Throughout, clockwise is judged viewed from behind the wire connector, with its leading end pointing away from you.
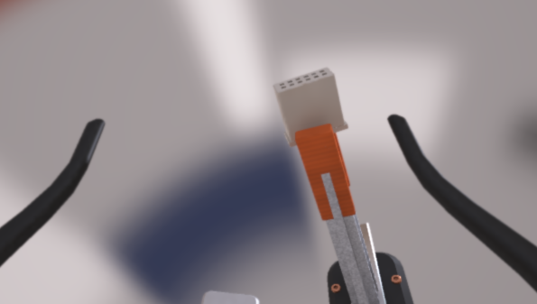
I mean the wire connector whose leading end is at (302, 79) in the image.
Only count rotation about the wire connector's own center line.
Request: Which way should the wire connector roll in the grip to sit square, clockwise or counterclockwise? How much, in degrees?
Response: Counterclockwise, 14°
